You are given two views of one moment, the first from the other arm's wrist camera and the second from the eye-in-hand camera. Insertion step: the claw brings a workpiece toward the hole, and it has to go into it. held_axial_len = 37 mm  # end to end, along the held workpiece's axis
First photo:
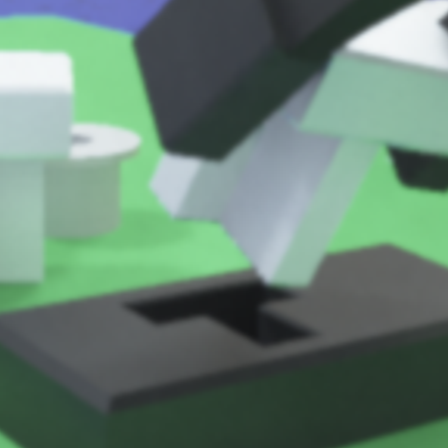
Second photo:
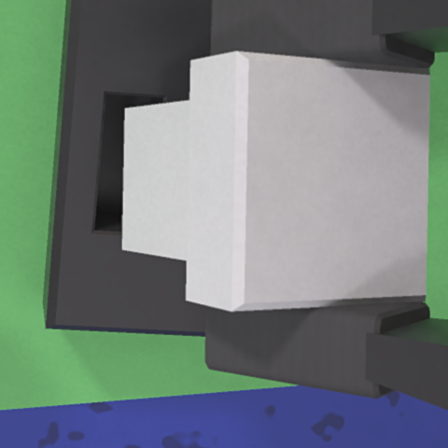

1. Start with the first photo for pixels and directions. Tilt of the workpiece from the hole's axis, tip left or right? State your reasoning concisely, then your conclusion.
Tip at (245, 243)
30 mm back along its center line: (341, 55)
If it were straight, that would be at (252, 25)
The difference has a component of 88.7 px right
At about 7.65 px/mm, that's 88.7 / 7.65 = 11.6 mm
Its rear end leans asin(11.6 / 30) = 23° that way, so its tip points left
Answer: Left
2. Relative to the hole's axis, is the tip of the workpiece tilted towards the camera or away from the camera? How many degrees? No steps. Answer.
9° away
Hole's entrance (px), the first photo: (241, 314)
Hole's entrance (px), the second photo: (169, 168)
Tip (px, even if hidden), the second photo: (180, 180)
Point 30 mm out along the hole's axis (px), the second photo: (207, 217)
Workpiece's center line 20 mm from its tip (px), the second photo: (257, 181)
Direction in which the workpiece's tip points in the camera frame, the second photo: [-0.41, -0.01, 0.91]
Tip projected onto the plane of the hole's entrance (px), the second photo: (169, 166)
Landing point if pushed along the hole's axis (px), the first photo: (243, 313)
